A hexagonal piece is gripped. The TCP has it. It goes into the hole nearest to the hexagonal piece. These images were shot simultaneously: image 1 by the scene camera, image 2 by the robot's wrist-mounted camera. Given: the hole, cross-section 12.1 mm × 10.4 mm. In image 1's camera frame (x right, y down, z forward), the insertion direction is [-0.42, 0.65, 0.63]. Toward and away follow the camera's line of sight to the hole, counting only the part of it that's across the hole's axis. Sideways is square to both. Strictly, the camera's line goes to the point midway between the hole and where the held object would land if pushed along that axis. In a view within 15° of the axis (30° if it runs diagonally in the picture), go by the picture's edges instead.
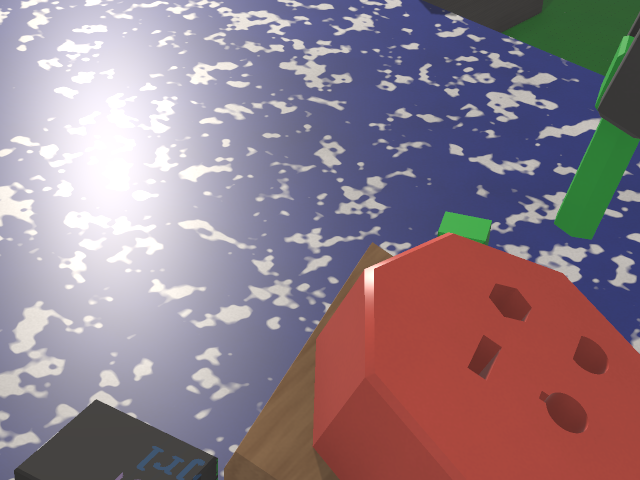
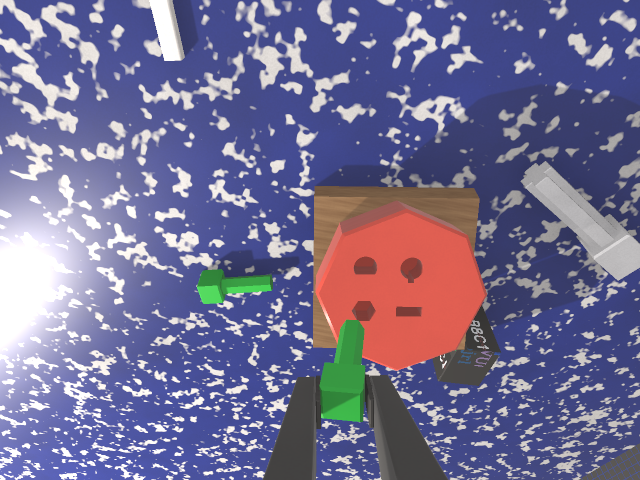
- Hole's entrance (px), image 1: [510, 302]
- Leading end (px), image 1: [574, 226]
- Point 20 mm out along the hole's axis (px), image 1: [555, 247]
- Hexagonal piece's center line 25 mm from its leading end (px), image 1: [618, 133]
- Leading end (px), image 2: [352, 328]
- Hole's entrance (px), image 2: [363, 311]
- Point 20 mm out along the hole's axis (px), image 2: [368, 328]
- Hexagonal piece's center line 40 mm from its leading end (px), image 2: [342, 396]
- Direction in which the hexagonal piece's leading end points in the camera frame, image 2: [0.16, -0.42, 0.89]
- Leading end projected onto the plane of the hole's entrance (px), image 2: [349, 308]
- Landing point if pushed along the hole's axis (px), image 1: [522, 289]
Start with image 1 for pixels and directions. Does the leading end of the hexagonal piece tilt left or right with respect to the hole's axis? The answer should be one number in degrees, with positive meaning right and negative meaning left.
13
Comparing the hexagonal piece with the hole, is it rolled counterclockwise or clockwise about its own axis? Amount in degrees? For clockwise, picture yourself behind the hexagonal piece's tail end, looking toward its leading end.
Counterclockwise, 2°
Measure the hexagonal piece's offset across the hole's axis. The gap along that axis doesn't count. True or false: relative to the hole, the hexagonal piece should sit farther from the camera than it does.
False
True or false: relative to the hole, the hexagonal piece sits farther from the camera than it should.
True
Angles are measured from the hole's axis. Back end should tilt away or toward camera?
toward
